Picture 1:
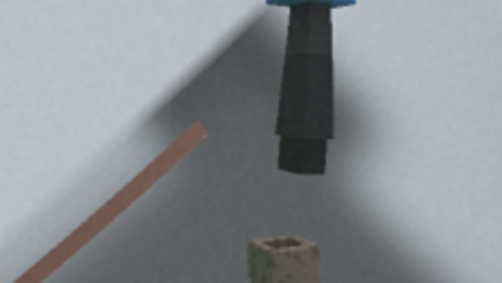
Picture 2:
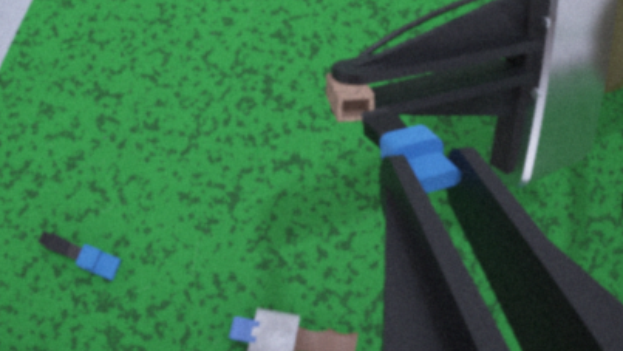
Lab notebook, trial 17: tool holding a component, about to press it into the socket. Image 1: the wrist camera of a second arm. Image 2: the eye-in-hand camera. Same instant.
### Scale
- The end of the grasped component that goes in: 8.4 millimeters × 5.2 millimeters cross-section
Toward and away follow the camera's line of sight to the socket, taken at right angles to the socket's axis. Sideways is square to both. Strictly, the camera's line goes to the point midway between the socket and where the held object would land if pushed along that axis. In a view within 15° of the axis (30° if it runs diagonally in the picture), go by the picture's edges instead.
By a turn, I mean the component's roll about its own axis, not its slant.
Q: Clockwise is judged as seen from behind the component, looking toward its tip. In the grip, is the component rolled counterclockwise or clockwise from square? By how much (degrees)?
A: counterclockwise, 7°
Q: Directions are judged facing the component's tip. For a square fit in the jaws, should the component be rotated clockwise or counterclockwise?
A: counterclockwise
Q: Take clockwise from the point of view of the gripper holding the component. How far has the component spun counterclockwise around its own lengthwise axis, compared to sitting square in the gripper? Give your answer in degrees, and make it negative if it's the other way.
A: 7
